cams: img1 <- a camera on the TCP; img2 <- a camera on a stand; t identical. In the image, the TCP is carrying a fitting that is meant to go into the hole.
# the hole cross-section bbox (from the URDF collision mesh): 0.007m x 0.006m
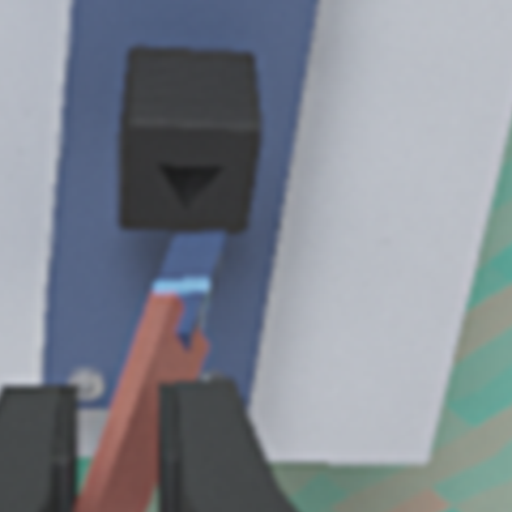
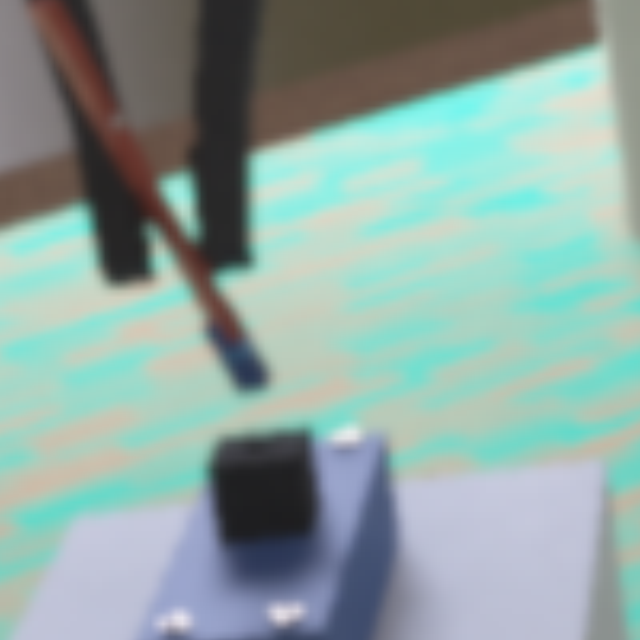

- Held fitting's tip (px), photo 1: (207, 244)
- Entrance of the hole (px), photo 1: (189, 180)
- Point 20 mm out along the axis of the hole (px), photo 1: (196, 333)
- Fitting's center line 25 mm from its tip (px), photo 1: (124, 473)
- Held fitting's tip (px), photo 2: (260, 386)
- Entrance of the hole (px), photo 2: (258, 445)
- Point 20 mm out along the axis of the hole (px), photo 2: (237, 311)
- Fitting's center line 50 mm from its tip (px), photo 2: (90, 88)
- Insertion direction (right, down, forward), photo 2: [0.15, 0.93, 0.33]
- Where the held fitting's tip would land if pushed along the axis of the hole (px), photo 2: (269, 444)
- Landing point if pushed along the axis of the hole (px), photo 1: (203, 182)
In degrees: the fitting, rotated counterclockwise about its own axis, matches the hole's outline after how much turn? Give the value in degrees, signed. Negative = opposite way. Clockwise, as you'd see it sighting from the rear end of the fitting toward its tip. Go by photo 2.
-31
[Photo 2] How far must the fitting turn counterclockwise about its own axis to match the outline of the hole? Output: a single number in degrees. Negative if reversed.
-31
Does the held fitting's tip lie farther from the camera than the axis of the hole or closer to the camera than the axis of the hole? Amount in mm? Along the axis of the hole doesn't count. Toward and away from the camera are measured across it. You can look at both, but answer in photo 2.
0 mm
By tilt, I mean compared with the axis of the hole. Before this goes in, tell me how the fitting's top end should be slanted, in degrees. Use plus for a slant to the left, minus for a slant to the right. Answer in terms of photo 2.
-20°
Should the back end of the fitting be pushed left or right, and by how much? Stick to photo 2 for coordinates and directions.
Right, 20°
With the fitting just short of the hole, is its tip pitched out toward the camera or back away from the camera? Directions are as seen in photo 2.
Back away from the camera
